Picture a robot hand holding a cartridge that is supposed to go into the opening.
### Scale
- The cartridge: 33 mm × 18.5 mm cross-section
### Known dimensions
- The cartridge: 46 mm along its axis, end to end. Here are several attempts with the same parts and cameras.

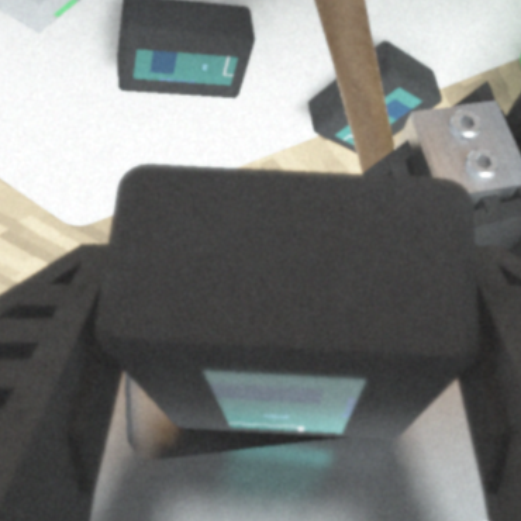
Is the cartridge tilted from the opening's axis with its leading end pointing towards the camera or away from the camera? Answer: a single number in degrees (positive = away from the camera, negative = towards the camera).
+6

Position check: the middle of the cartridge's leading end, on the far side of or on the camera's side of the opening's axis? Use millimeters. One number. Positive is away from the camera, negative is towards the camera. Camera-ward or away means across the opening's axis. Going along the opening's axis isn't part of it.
+0.9

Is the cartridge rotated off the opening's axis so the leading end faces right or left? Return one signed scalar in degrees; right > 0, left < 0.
+3

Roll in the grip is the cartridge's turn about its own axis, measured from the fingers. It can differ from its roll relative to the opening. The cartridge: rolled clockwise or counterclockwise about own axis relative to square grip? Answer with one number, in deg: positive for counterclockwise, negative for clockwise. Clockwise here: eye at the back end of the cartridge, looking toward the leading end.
-3

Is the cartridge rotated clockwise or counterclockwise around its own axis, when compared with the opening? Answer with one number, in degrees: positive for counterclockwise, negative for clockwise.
-10
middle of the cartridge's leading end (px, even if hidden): (290, 367)
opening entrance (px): (252, 372)

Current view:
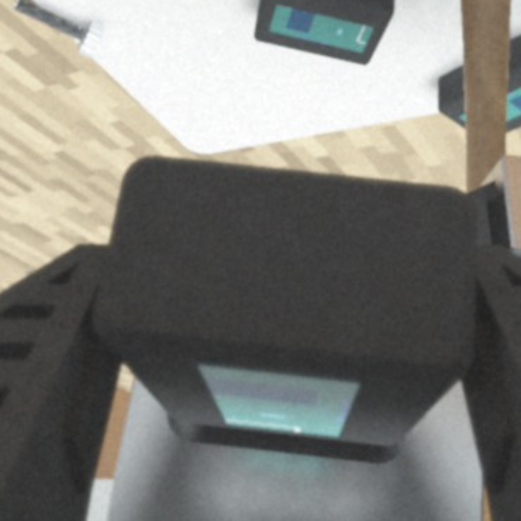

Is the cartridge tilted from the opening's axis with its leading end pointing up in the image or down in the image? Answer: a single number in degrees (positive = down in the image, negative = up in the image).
0

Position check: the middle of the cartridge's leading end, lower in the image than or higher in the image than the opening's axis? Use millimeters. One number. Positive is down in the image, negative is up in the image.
0.0

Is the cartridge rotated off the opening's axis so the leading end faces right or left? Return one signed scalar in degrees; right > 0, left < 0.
0

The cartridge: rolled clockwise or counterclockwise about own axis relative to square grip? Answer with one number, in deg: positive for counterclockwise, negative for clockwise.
-6

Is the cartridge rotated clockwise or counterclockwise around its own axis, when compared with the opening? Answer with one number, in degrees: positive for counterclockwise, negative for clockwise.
0
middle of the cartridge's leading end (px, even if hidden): (290, 367)
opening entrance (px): (290, 381)

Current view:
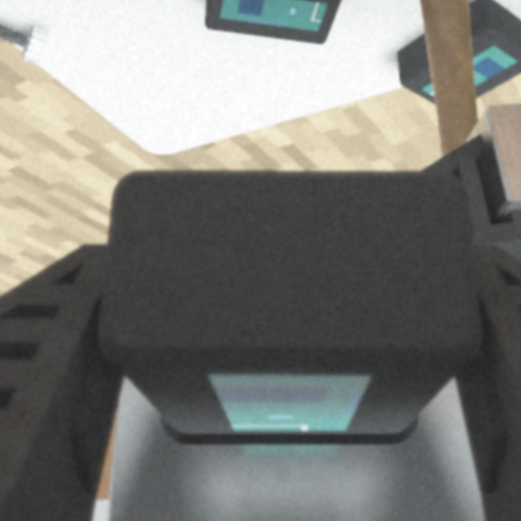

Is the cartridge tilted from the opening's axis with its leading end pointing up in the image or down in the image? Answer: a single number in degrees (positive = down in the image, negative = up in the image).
0

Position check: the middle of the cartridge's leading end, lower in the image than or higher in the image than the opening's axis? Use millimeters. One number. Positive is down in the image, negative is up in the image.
0.0

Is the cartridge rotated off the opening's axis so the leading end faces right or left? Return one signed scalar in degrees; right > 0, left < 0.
0

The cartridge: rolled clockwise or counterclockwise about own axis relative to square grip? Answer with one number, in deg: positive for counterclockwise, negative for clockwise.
0

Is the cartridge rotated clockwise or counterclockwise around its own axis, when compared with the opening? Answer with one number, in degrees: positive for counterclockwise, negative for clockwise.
0
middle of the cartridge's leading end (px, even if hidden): (290, 367)
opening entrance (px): (290, 367)

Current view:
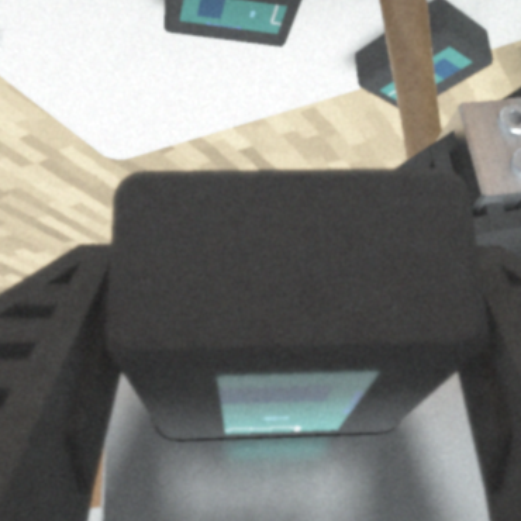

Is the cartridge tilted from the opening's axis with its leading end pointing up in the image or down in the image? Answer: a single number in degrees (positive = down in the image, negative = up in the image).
0

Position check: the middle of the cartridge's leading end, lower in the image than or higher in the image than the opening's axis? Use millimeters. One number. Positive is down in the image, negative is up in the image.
+1.3

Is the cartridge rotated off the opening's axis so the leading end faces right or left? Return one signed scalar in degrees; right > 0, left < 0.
0

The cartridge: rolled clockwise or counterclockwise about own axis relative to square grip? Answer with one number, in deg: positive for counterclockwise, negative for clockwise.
+2

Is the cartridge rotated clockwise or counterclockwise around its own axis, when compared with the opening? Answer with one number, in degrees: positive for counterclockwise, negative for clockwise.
0
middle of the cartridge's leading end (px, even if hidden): (277, 368)
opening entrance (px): (277, 362)

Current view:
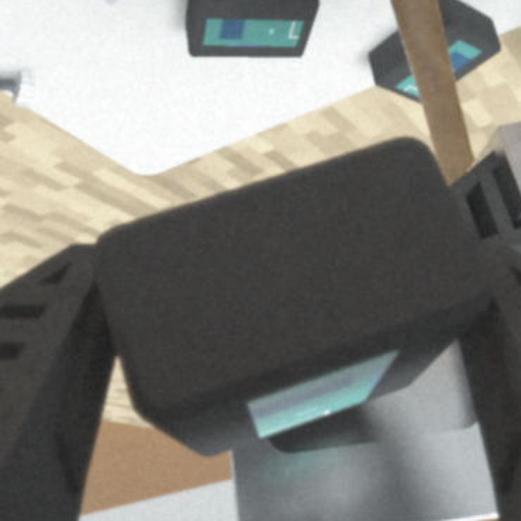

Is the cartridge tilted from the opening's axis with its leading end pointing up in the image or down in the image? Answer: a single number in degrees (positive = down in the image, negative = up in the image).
-1

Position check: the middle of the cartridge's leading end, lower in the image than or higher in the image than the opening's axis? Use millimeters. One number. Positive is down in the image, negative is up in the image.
+1.2

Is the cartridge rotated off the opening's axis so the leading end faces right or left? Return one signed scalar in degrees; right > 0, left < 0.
0

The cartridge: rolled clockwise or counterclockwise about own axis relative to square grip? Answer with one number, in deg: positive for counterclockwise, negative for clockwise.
+19

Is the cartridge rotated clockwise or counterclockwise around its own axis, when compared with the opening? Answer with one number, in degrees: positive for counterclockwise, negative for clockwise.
+11
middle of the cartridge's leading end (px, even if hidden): (289, 359)
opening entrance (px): (368, 375)
